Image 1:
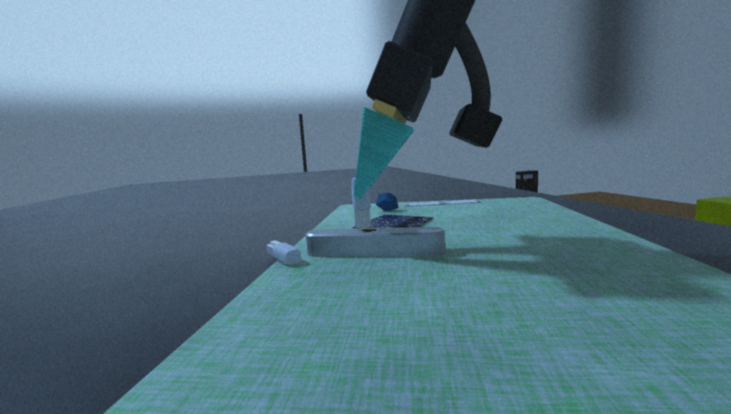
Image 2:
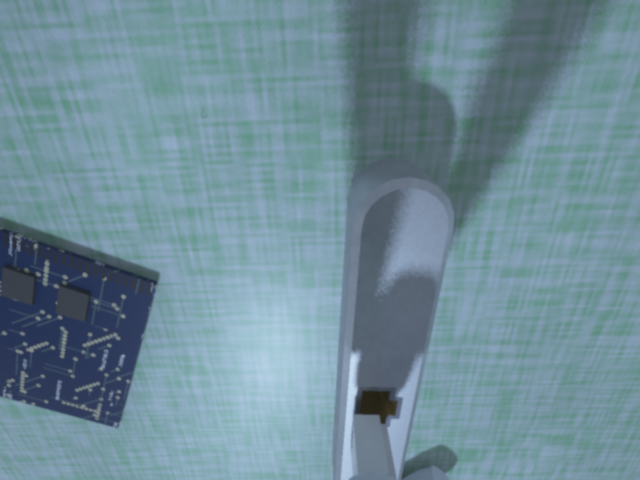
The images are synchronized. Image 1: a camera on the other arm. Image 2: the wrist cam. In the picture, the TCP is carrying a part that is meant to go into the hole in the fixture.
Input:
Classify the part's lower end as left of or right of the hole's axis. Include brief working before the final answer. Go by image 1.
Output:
Tip at [363, 226], hole at [369, 230]
Gap along the axis ≈ 2.5 mm
Pushed straight in, it lands at [363, 229]
Its miss has a component of 5.7 px left
Scale that way ≈ 1.23 px/mm
Offset = 5.7 / 1.23 = 4.6 mm
Answer: Left

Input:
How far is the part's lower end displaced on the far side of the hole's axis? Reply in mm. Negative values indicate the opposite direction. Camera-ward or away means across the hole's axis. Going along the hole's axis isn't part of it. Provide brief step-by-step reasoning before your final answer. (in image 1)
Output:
Image 1: tip at [363, 226], hole at [369, 230]
Image 2: tip at [364, 429], hole at [374, 407]
Let g be the gap along the axis, d the offset away from image 1's camera, and s the offset to the right in image 1
s ≈ -4.6 mm
In image 1 it looks 3.2 mm out along the axis: 0.97 g + 0.23 d = 3.2
In image 2 it looks -3.4 mm across the axis (right is positive): -1.0 d + 0.01 s = -3.4
Solving: g = 2.5 mm, d = 3.4 mm
Answer: 3.4

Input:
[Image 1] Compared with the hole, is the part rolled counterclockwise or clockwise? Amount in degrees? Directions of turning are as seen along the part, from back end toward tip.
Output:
Counterclockwise, 1 deg
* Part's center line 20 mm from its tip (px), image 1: [361, 202]
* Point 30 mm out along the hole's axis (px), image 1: [366, 193]
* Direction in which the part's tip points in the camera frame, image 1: [0.06, 0.98, 0.17]
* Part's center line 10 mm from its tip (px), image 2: [368, 468]
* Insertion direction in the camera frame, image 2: [0.01, -0.44, 0.90]
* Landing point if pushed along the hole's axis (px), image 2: [363, 420]

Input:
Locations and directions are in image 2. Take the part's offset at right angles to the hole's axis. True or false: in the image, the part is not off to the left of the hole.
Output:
False

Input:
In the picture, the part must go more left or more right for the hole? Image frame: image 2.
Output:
More right
